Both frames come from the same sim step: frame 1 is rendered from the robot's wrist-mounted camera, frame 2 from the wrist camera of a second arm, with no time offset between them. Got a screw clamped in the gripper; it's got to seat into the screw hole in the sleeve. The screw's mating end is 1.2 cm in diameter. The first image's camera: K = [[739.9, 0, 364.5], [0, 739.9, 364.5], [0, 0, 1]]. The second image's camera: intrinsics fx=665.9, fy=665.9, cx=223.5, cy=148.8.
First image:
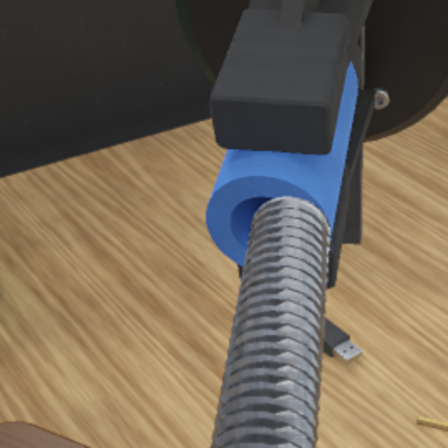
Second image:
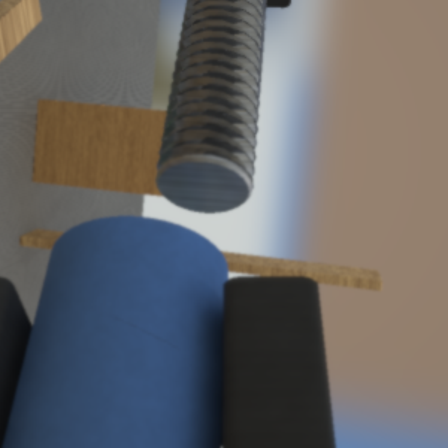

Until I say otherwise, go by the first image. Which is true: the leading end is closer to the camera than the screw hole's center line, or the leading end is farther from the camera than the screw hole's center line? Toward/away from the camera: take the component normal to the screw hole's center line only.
Closer
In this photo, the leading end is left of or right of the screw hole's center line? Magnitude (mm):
3.3 mm right
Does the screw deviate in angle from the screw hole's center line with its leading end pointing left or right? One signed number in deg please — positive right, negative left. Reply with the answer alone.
-4
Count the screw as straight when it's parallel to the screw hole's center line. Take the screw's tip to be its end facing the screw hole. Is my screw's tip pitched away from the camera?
Yes.
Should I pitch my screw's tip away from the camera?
No.
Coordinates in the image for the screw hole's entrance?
[268, 228]
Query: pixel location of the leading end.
[290, 228]
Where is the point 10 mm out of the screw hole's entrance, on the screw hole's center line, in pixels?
[257, 270]
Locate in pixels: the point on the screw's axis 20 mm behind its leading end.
[279, 321]
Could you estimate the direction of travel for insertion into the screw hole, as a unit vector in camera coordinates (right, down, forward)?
[0.09, -0.76, 0.64]
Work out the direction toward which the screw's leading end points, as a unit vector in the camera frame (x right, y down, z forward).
[0.01, -0.74, 0.68]
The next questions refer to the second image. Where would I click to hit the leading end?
[203, 188]
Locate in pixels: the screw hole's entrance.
[140, 268]
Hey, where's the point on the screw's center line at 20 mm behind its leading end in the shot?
[218, 67]
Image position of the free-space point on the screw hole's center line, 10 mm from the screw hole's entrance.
[149, 200]
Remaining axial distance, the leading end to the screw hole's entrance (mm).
7.8 mm
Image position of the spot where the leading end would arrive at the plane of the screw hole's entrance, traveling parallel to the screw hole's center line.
[199, 244]
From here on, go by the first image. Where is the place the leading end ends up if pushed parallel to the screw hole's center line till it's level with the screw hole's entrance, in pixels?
[298, 195]
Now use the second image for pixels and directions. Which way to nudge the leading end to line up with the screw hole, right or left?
Left
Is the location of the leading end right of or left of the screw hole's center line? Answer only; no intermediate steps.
Right
